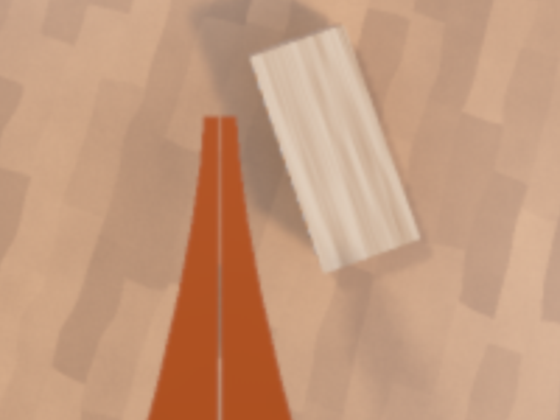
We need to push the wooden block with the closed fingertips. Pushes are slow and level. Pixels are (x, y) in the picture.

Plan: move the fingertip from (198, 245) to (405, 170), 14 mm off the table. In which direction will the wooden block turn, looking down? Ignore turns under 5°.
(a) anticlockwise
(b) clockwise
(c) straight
a
